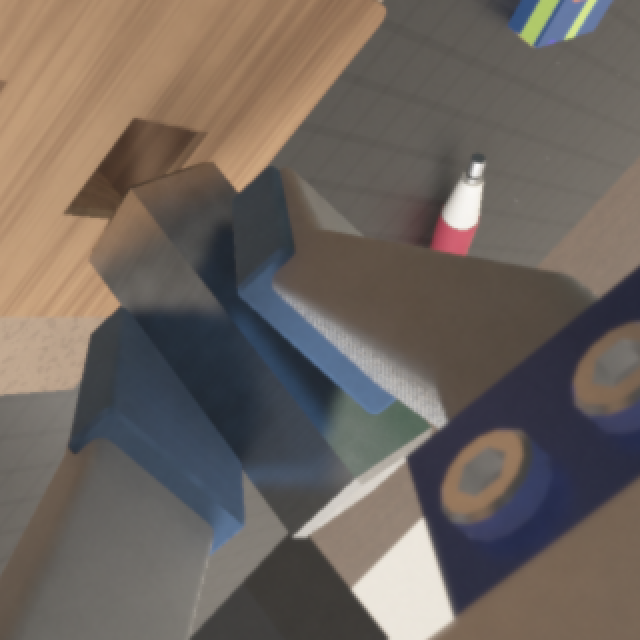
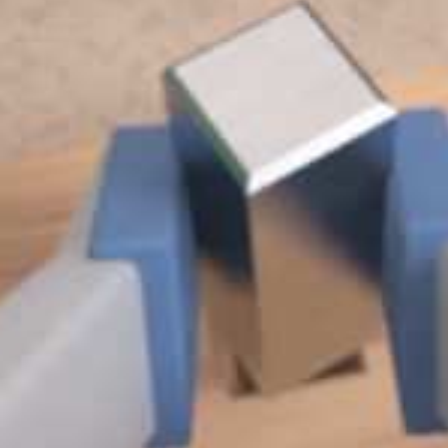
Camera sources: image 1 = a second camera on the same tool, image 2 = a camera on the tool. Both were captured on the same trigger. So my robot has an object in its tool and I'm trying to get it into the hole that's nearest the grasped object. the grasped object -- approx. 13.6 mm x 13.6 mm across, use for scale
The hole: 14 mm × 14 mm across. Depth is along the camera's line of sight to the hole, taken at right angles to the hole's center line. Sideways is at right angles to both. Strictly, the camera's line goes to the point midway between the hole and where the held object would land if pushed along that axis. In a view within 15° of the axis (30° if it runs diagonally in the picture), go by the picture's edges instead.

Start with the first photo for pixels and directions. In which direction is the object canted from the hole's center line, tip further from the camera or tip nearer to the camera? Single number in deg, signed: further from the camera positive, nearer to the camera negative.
-8.3
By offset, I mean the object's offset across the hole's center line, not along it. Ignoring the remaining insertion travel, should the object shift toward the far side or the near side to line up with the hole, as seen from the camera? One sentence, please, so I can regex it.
It should shift toward the far side.
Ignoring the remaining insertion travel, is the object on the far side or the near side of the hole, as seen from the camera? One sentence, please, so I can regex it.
It is on the near side.
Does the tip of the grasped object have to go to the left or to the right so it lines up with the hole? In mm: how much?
2 mm right
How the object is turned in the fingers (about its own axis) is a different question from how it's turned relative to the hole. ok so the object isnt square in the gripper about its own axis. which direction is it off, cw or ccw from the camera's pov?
ccw
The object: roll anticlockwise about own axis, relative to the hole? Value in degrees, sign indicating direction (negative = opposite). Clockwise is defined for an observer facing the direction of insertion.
21.9
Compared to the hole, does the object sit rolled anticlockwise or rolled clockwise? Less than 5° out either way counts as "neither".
Anticlockwise
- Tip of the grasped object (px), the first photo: (146, 206)
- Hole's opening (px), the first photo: (137, 172)
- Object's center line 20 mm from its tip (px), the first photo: (247, 334)
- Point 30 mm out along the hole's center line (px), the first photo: (289, 347)
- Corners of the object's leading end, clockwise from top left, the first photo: (128, 186), (201, 162), (162, 223), (91, 249)
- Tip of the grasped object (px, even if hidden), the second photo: (290, 320)
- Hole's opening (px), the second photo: (281, 321)
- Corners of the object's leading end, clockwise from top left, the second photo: (210, 305), (308, 250), (371, 336), (270, 394)
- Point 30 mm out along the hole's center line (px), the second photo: (245, 211)
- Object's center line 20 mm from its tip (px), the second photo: (284, 222)
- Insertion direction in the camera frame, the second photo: [0.18, 0.48, 0.86]
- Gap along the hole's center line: 5 mm
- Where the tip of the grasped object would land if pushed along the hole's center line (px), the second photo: (295, 336)
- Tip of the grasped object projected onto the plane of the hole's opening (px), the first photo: (122, 177)
